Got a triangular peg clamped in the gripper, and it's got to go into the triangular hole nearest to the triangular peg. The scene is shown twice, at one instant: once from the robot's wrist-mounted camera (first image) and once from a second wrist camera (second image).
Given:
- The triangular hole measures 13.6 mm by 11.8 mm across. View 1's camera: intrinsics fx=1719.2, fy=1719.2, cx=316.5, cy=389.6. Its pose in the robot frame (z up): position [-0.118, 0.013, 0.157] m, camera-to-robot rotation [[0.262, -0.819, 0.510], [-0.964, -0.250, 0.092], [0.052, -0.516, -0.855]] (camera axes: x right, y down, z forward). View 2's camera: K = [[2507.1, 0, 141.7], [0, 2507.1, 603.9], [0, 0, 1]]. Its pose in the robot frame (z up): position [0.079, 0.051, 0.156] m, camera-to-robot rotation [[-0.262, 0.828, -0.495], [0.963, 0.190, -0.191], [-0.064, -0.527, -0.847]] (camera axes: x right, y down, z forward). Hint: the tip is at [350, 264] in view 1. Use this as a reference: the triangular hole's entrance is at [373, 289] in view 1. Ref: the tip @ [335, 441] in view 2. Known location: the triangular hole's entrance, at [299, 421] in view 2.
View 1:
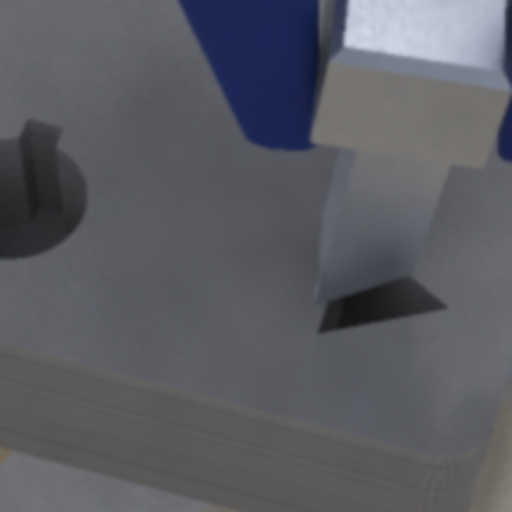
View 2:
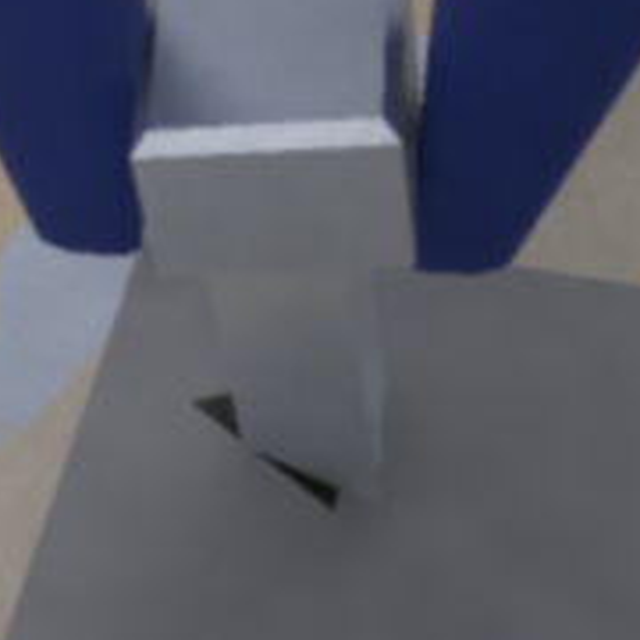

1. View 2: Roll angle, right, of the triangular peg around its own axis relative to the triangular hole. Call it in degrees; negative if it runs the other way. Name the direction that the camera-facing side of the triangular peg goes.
11
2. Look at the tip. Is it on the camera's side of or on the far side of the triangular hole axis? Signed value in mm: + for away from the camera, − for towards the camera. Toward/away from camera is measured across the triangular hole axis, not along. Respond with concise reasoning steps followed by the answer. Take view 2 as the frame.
View 2: tip at [335, 441], triangular hole at [299, 421]
View 1: tip at [350, 264], triangular hole at [373, 289]
Let g be the gap along the axis, d the offset away from view 2's camera, and s the offset to the right in view 2
s ≈ 2.4 mm
In view 2 it looks -1.4 mm out along the axis: 0.59 g + 0.81 d - 0.01 s = -1.4
In view 1 it looks 2.1 mm out along the axis: 0.57 g - 0.82 d - 0.08 s = 2.1
Solving: g = 0.8 mm, d = -2.3 mm
Answer: -2.3
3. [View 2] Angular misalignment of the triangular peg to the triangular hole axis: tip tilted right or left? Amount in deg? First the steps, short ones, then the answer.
Tip at [335, 441]
30 mm back along its center line: [285, 140]
If it were straight, that would be at [335, 140]
The difference has a component of 49.9 px left
At about 17.21 px/mm, that's 49.9 / 17.21 = 2.9 mm
Its top leans asin(2.9 / 30) = 6° that way, so its tip points right
Answer: Right, 6°
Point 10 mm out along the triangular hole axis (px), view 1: [381, 229]
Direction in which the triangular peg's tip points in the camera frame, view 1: [-0.15, 0.50, 0.85]
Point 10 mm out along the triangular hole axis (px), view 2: [298, 332]
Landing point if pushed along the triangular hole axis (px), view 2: [335, 447]
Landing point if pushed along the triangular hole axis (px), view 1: [349, 269]
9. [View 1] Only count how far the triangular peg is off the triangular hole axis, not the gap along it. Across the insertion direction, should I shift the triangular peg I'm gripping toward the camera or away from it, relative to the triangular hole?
I should shift it toward the camera.
